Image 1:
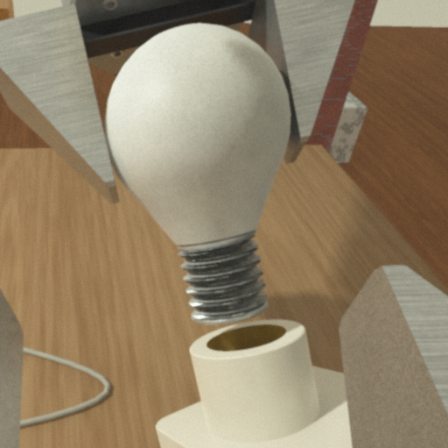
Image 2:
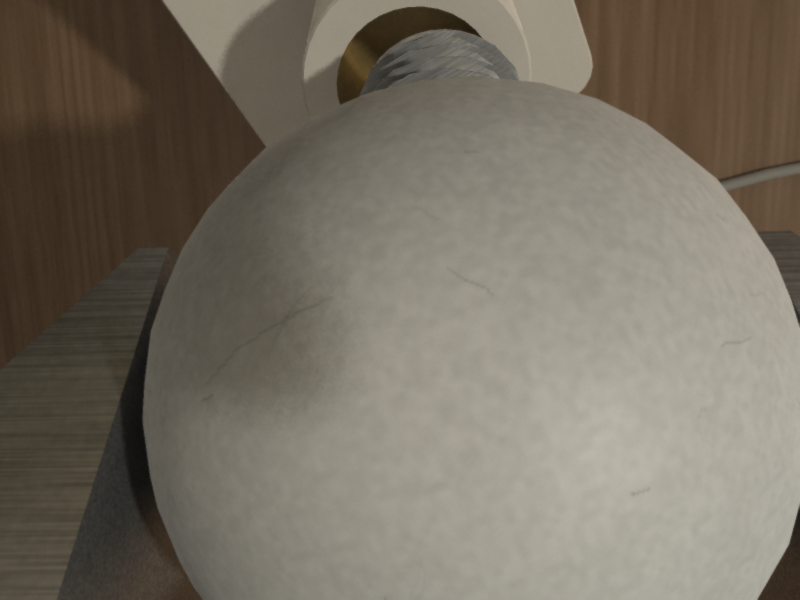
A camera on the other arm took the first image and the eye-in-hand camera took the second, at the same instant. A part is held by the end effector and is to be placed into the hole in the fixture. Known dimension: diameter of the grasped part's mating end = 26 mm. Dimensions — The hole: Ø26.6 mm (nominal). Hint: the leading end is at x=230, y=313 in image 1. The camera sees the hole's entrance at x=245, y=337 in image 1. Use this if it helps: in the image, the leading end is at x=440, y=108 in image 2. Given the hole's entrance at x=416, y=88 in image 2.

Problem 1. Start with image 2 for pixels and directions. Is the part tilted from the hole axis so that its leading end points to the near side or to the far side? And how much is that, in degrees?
Far side, 2°
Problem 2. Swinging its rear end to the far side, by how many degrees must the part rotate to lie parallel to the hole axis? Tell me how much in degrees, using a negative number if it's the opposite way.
2
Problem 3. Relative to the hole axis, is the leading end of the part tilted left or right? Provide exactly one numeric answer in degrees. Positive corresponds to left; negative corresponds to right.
-1
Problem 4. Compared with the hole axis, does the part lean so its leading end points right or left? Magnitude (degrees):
Right, 1°
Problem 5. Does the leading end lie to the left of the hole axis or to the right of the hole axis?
Right
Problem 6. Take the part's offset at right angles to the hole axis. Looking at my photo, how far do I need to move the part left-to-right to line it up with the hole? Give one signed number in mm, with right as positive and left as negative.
-4 mm
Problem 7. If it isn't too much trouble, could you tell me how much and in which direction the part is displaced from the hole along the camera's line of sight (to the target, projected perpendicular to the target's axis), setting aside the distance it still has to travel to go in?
1 mm toward the camera
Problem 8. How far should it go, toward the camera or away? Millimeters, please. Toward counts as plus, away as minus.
-1 mm
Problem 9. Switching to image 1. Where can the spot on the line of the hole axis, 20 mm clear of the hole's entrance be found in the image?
x=233, y=279
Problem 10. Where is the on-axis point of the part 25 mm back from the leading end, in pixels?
x=216, y=238
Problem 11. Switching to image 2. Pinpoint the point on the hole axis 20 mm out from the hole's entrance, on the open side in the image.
x=420, y=150
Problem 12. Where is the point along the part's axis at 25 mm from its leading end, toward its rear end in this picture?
x=447, y=195
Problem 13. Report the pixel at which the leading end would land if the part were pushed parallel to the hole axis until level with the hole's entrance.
x=437, y=81
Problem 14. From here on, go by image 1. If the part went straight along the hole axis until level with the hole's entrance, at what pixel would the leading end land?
x=235, y=340
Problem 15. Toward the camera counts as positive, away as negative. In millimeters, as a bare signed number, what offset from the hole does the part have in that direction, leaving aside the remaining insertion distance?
1
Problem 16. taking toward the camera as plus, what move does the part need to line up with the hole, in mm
-1 mm
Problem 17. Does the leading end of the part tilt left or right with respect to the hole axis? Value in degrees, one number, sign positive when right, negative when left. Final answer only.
-1
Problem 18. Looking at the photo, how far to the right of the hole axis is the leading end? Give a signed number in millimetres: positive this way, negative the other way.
-3
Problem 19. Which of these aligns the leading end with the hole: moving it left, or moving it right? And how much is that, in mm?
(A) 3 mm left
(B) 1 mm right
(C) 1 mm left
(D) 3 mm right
D
